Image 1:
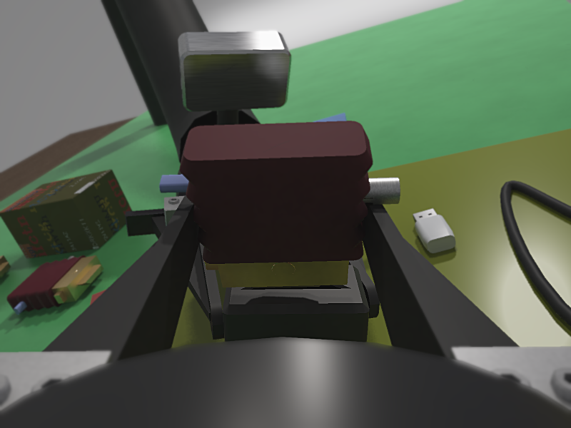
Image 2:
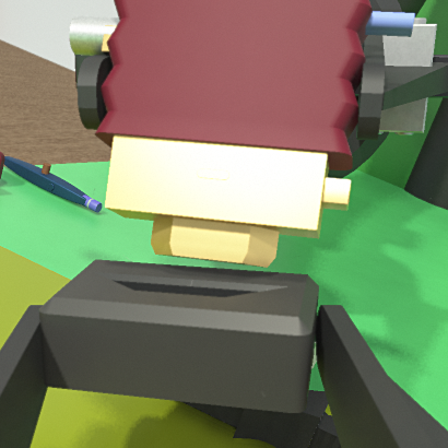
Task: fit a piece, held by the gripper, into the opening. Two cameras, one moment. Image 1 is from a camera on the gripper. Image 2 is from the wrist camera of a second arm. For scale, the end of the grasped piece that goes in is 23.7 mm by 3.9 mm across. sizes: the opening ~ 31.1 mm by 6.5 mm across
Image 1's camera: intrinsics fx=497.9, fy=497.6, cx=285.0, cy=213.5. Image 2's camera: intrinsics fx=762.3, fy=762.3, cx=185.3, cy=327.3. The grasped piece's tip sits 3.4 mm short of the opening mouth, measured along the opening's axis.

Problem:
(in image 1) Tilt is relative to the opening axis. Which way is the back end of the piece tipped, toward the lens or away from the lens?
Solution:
Toward the lens
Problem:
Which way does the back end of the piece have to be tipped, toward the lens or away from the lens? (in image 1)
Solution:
Away from the lens
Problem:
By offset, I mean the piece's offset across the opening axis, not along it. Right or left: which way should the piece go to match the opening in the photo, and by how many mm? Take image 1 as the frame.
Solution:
Right, 3.2 mm
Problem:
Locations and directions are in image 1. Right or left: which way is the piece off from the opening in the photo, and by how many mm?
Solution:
Left, 3.2 mm
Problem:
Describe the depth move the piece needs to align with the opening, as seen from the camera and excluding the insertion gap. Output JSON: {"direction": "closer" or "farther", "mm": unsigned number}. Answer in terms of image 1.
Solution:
{"direction": "farther", "mm": 5.9}
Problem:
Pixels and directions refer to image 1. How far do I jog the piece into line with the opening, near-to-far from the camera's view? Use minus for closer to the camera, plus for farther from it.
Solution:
+5.9 mm
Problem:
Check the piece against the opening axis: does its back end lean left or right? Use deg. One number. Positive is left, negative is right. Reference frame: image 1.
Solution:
2
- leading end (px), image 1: [285, 282]
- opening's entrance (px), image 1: [295, 282]
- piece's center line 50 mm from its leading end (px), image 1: [276, 163]
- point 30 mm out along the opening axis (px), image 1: [295, 199]
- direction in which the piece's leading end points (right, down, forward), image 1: [0.05, 0.69, 0.72]
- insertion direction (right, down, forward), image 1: [0.00, 0.91, 0.42]
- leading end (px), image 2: [208, 260]
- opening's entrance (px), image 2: [184, 286]
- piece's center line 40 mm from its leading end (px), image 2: [237, 41]
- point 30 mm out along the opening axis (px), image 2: [185, 111]
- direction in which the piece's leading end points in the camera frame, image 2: [-0.13, 0.99, 0.02]
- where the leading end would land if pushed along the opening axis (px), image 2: [208, 277]
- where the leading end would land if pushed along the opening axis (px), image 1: [285, 291]
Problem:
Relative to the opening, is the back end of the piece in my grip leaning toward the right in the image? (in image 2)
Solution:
Yes
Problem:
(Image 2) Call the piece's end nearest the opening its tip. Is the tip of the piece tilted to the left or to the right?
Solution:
The tip is tilted to the left.
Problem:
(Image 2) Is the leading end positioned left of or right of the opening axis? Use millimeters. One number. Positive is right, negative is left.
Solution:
4.4
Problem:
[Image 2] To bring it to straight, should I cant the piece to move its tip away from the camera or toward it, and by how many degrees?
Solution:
Tip away from the camera, 21°
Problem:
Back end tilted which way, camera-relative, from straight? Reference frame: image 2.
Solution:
Away from the camera.
